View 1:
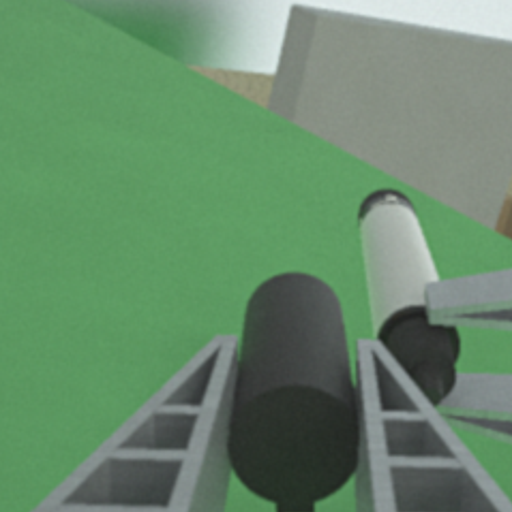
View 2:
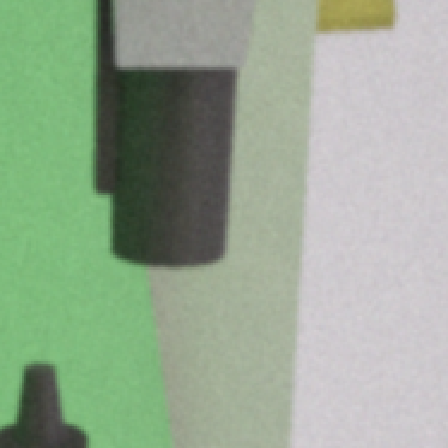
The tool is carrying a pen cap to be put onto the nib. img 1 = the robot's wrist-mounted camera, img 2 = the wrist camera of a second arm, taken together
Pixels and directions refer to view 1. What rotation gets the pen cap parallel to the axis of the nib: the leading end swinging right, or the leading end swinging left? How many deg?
2° right
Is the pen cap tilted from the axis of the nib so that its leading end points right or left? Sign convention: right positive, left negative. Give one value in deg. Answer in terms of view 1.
-2
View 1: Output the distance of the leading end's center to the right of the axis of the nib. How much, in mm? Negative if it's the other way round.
-21.1
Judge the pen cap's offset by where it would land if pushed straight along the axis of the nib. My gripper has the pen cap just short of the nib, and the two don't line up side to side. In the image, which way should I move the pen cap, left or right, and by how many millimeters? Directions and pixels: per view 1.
Right, 21.1 mm
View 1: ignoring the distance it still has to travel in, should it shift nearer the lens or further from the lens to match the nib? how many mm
further from the lens, 20.0 mm
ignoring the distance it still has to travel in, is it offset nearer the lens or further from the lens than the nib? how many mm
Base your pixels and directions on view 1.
nearer the lens, 20.0 mm
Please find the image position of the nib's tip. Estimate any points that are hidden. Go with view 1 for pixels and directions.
(430, 397)
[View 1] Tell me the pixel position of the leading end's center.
(293, 317)
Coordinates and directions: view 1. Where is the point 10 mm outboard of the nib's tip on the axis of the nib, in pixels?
(437, 425)
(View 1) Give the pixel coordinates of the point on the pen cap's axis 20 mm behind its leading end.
(294, 371)
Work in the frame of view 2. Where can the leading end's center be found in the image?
(167, 253)
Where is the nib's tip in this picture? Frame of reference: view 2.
(39, 367)
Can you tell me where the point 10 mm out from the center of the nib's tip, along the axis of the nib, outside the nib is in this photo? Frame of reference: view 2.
(39, 280)
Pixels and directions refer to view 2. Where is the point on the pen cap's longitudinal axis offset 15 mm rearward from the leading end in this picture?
(172, 137)
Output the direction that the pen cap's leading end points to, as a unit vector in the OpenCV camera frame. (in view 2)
[0.00, 0.93, 0.36]
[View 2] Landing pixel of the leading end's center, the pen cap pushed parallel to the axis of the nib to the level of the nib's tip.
(165, 311)
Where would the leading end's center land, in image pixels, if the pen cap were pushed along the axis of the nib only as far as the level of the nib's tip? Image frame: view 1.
(295, 300)
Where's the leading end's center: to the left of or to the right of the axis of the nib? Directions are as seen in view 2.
Right
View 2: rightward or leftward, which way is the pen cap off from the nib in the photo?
rightward
